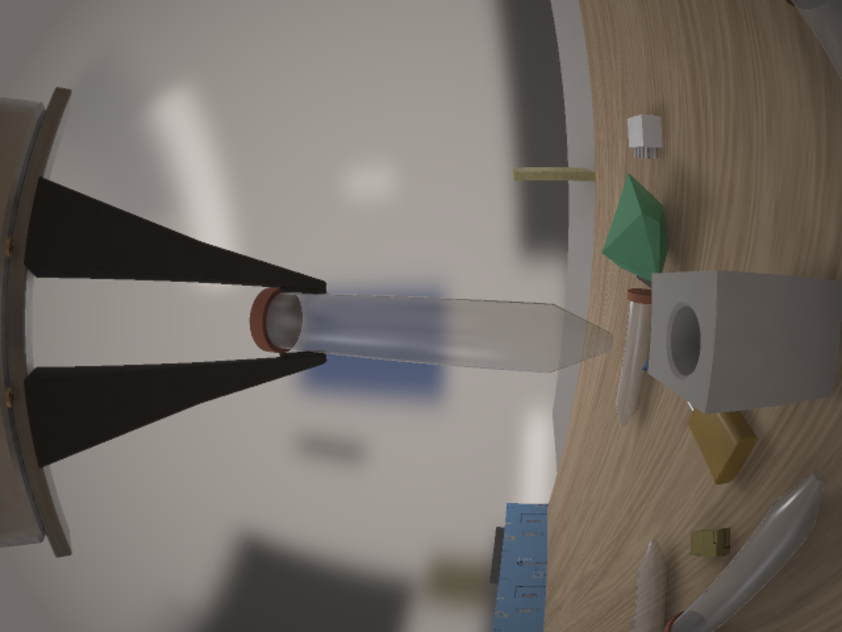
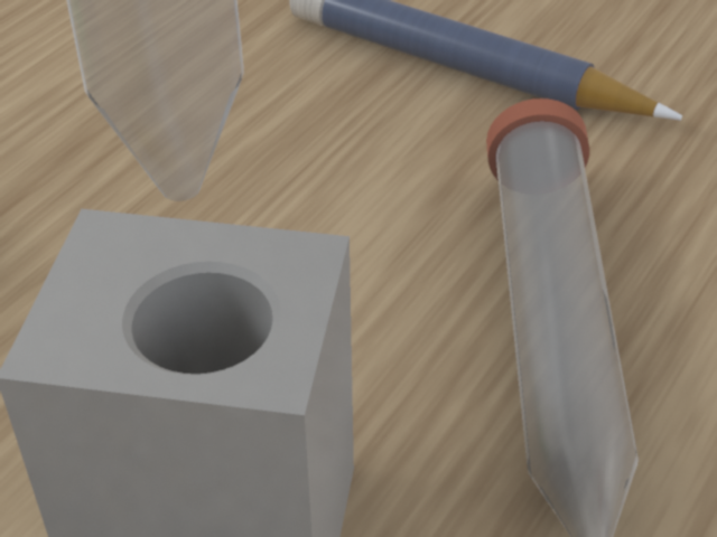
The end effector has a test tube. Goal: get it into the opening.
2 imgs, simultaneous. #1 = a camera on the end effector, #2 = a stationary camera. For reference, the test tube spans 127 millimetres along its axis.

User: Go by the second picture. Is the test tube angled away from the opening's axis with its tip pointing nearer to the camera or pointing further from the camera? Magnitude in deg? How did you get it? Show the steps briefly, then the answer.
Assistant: Tip at (181, 190)
20 mm back along its center line: (164, 74)
If it were straight, that would be at (165, 79)
The difference has a component of 5.0 px further from the camera
At about 4.08 px/mm, that's 5.0 / 4.08 = 1.2 mm
Its tail end leans asin(1.2 / 20) = 3° that way, so its tip points nearer to the camera
Answer: nearer, 3°
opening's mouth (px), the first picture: (681, 341)
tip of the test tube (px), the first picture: (610, 342)
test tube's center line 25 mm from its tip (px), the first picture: (536, 337)
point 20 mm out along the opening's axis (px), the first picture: (630, 341)
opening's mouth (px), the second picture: (201, 315)
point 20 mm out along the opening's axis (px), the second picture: (188, 225)
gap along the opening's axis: 27.1 mm
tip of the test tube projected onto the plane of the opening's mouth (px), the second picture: (199, 315)
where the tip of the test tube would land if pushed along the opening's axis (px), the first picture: (681, 341)
